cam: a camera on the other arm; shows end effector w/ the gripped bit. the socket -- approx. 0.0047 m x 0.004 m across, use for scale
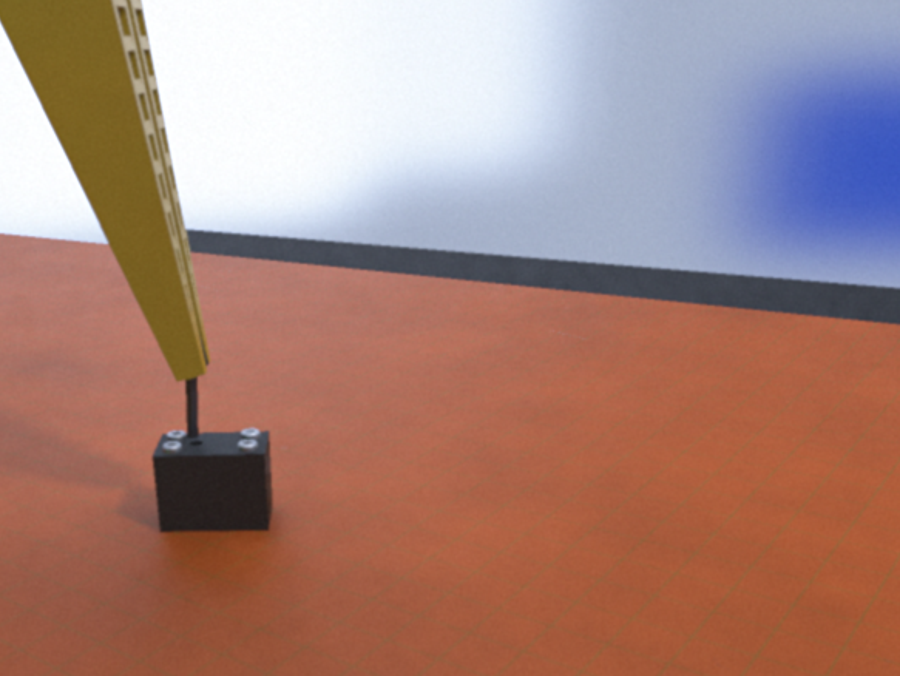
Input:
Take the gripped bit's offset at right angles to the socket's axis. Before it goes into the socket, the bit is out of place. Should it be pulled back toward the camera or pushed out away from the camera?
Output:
Pulled back
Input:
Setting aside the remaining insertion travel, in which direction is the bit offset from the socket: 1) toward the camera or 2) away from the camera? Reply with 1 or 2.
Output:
2
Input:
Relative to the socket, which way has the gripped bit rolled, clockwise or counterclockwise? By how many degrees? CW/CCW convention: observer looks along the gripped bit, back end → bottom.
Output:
Can't tell exactly from this view: somewhere between 40° clockwise and 14° counterclockwise. A closer look or another angle would help.
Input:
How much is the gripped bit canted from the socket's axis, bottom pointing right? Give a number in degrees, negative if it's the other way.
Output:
-3
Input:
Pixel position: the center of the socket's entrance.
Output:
(196, 443)
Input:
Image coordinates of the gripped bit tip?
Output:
(192, 436)
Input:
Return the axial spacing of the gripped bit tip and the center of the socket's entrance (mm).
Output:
1.2 mm
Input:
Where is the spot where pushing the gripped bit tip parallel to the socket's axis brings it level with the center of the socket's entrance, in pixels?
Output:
(193, 440)
